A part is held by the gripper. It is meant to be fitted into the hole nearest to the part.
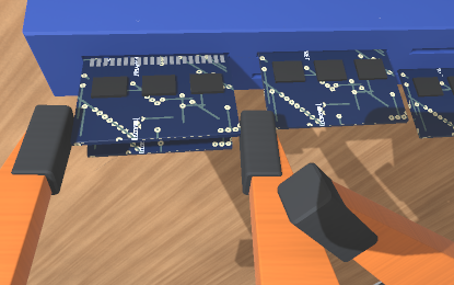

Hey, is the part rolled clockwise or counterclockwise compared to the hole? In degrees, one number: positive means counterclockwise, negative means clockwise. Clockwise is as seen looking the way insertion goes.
0

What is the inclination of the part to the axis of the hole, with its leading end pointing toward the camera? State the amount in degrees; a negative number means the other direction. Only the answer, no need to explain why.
-13

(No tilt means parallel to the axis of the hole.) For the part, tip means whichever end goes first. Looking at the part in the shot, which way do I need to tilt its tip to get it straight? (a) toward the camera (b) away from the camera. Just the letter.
a

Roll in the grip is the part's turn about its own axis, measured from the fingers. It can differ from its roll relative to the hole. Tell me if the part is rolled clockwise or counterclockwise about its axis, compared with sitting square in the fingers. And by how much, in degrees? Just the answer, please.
Counterclockwise, 1 degree
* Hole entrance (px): (157, 57)
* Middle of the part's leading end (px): (157, 58)
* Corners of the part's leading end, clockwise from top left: (85, 58), (226, 54), (226, 58), (85, 61)
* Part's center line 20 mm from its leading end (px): (158, 103)
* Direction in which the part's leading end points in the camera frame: [-0.15, -0.73, 0.67]
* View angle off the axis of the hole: 54 degrees

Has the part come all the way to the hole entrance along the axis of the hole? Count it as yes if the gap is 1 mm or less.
Yes
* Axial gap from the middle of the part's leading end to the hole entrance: 0.4 mm
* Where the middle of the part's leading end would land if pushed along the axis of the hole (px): (157, 57)
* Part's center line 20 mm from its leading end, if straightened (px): (158, 112)
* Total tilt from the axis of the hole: 13 degrees
